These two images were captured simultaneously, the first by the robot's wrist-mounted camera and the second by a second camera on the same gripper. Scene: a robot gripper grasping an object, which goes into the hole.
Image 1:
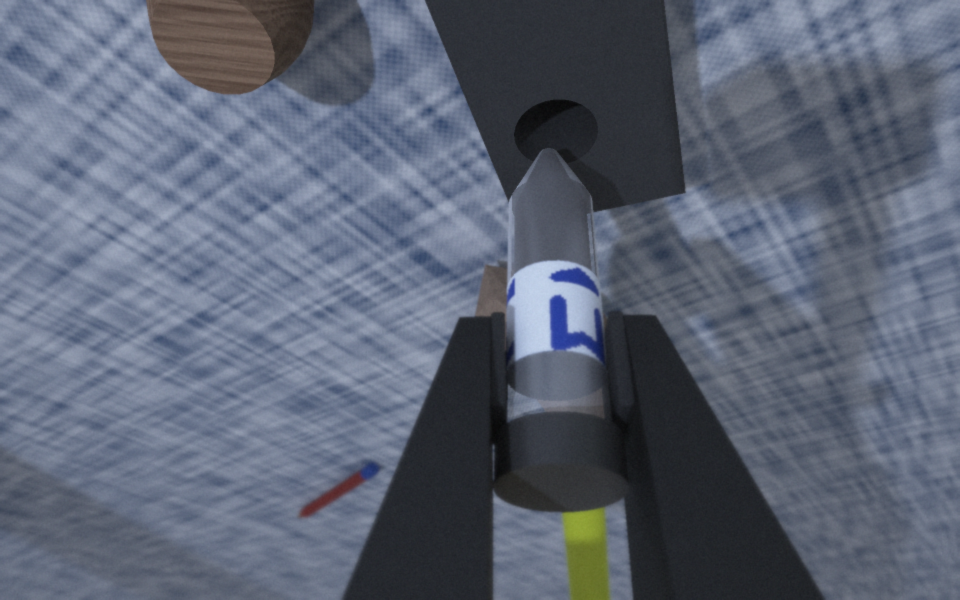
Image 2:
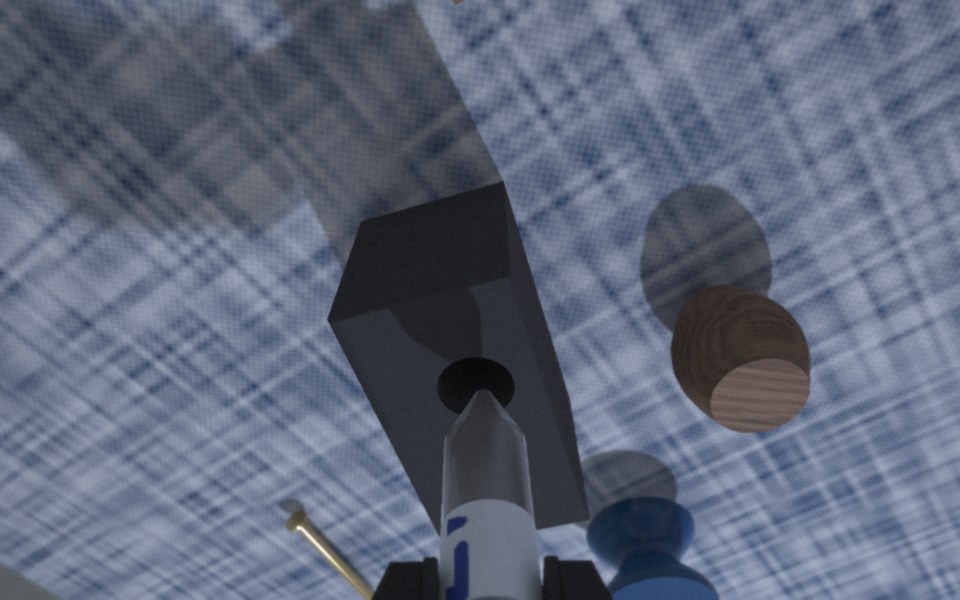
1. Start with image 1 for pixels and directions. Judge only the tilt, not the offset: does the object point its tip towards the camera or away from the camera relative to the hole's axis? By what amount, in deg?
Away, 0.2 deg

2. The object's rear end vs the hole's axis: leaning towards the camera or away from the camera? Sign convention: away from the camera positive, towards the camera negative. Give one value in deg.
-0.2

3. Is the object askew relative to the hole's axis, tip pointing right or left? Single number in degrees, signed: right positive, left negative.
1.2

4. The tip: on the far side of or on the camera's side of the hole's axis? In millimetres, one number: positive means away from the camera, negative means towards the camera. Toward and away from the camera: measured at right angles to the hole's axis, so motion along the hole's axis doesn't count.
1.3

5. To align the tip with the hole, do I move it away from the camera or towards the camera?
Towards
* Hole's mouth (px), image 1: (555, 134)
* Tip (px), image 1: (548, 155)
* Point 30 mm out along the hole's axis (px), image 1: (566, 260)
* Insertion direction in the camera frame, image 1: [0.01, -0.81, 0.59]
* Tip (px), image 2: (483, 396)
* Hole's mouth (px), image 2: (475, 388)
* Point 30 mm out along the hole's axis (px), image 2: (474, 512)
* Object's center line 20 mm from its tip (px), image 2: (486, 477)
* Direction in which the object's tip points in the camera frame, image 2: [-0.02, -0.54, 0.84]
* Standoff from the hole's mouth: 4.2 mm
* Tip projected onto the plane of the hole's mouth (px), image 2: (483, 382)
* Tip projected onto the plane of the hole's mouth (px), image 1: (547, 140)

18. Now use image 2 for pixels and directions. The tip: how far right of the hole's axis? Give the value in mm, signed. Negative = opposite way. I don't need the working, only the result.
1.5

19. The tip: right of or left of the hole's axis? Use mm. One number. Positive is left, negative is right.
-1.5
